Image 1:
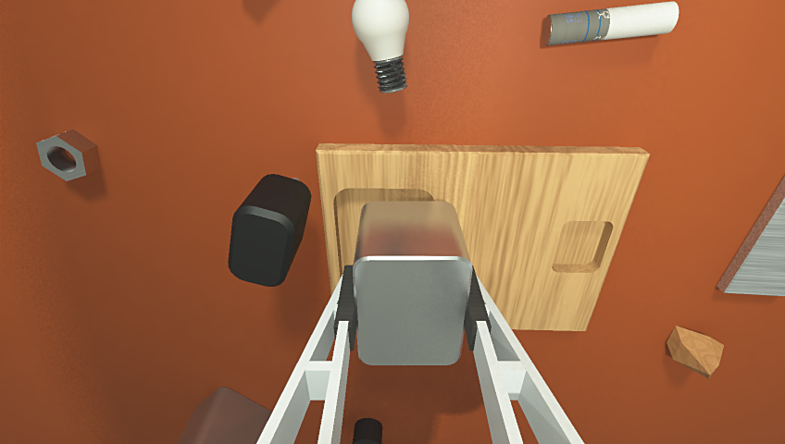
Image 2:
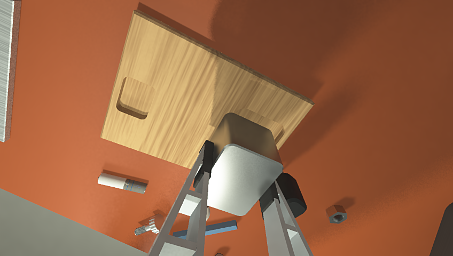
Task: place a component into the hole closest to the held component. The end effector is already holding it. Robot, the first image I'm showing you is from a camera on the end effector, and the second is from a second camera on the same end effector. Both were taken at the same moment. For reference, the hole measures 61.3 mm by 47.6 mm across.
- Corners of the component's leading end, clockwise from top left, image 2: [228, 110], [273, 131], [240, 177], [199, 161]
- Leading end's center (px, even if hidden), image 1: [407, 252]
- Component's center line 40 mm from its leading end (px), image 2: [236, 182]
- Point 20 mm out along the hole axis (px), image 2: [248, 159]
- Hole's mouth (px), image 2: [246, 144]
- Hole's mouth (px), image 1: [384, 244]
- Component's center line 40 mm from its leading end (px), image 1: [410, 313]
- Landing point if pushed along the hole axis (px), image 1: [407, 242]
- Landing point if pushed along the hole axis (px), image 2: [234, 141]
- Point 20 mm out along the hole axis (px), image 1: [382, 269]
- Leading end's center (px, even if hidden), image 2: [234, 147]
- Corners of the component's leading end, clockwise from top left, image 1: [362, 202], [454, 202], [445, 295], [366, 295]
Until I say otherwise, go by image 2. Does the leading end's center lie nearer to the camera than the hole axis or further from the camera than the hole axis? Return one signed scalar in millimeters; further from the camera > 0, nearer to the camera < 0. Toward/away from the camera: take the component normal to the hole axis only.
-5.5
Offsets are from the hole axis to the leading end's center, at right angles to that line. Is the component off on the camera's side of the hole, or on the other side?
the camera's side
